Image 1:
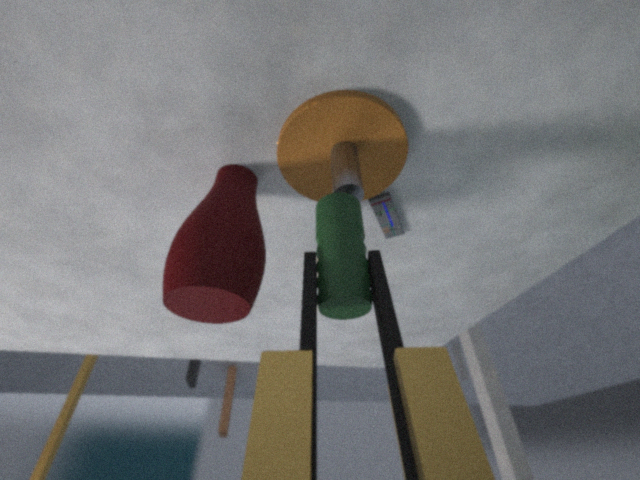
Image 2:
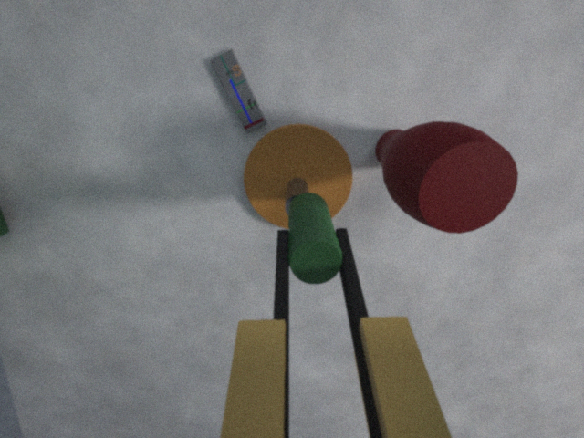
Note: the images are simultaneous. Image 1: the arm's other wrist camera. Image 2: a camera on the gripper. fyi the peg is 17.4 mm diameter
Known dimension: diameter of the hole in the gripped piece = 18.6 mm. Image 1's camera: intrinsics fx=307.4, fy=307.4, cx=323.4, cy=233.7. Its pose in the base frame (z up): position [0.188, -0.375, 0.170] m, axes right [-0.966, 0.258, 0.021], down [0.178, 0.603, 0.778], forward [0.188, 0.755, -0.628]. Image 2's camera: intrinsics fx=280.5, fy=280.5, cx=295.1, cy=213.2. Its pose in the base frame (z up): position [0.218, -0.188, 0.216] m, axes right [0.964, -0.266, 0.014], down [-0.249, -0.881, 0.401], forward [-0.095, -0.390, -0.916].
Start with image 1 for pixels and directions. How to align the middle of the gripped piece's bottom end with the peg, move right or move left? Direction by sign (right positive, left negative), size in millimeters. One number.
6.2

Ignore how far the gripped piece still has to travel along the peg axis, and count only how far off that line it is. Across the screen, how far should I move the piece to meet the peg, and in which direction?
6.2 mm to the right
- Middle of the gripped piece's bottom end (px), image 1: (338, 208)
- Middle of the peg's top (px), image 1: (348, 195)
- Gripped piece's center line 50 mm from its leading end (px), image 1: (344, 291)
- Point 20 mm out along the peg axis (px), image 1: (351, 223)
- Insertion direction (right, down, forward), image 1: [-0.02, -0.78, 0.63]
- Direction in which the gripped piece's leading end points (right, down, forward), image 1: [-0.02, -0.78, 0.63]
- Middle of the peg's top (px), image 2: (298, 207)
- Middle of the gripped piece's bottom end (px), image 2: (308, 210)
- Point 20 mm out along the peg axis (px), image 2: (299, 220)
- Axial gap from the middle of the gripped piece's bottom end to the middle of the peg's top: 8.6 mm
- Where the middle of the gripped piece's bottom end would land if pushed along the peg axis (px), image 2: (307, 205)
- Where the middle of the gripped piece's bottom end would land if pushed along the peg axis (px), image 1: (337, 197)
